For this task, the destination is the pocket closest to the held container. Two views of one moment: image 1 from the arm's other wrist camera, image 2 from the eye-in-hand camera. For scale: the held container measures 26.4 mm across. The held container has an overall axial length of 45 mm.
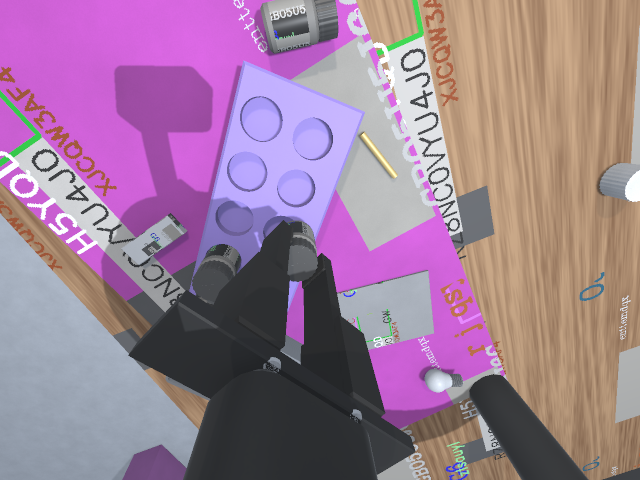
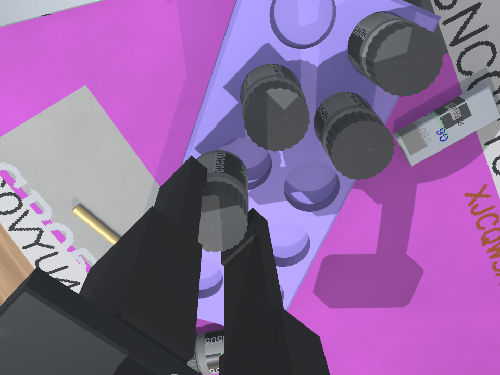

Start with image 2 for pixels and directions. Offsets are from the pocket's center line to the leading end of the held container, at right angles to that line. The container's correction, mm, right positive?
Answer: 11.2 mm
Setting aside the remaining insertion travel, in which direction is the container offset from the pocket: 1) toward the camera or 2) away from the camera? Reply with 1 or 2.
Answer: 2
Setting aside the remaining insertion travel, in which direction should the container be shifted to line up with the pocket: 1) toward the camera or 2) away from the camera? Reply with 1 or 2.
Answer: 1
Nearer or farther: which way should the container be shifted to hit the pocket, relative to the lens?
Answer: Nearer
